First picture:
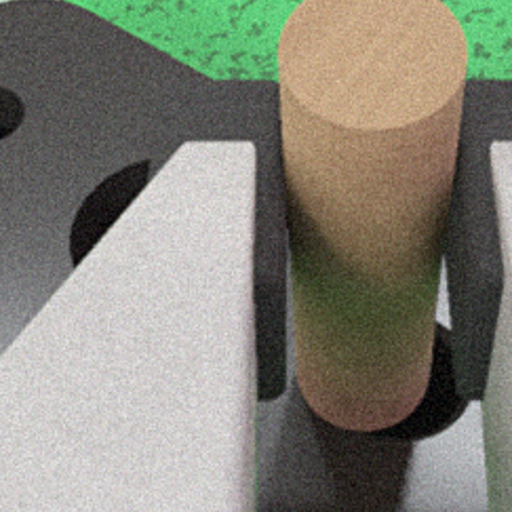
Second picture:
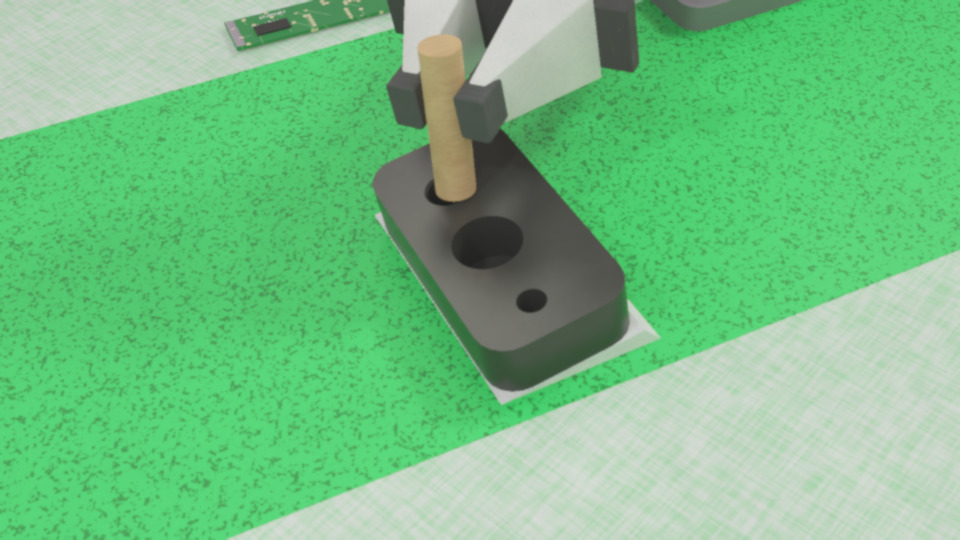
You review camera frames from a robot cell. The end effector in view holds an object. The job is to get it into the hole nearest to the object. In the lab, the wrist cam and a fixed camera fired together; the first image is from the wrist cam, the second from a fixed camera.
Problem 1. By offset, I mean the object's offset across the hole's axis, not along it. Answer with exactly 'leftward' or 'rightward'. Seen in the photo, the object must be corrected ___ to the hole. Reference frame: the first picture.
rightward
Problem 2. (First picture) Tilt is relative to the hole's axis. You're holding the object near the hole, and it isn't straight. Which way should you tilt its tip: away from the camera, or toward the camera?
toward
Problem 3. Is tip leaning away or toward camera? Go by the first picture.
away
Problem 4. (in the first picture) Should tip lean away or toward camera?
toward
